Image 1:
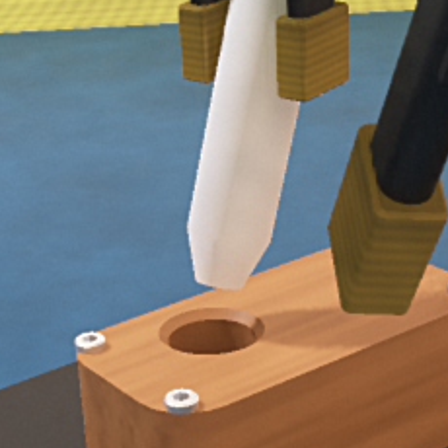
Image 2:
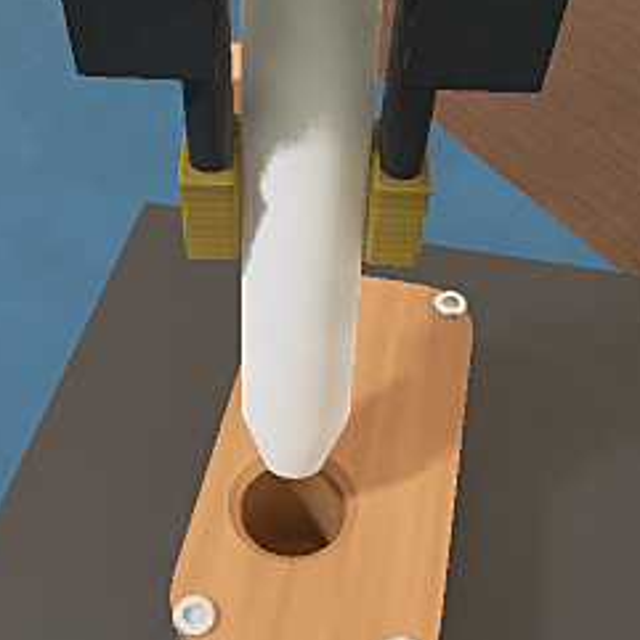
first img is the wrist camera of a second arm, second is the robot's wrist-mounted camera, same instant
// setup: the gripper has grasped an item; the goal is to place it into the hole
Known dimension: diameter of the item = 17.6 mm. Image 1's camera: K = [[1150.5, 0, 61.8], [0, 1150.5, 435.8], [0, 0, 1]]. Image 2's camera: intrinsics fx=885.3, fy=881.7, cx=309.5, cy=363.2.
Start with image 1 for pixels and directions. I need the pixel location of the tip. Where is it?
(218,283)

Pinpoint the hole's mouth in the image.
(211,330)

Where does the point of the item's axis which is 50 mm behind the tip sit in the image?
(268,38)

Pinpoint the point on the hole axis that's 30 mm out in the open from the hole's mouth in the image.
(206,197)

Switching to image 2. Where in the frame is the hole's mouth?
(293,503)

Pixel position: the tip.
(293,458)

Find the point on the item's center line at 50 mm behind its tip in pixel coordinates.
(304,179)

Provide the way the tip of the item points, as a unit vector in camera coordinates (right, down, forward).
[-0.04, 0.84, 0.55]

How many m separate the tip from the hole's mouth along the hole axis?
0.0100 m

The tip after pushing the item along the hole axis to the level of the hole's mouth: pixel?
(293,488)

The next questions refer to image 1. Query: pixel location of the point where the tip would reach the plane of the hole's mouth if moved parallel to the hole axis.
(220,325)

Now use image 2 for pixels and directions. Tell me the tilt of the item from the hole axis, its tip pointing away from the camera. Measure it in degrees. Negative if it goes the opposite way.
-18

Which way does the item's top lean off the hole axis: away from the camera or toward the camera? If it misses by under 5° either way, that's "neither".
Away

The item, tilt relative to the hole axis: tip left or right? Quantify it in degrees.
Left, 1°

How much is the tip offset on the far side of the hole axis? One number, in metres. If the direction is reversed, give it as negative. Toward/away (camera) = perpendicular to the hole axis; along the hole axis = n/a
0.0029

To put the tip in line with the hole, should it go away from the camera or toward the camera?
Toward

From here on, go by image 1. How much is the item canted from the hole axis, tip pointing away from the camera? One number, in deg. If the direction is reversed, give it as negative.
-13

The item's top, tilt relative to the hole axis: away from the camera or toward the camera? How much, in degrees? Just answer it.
Away, 13°
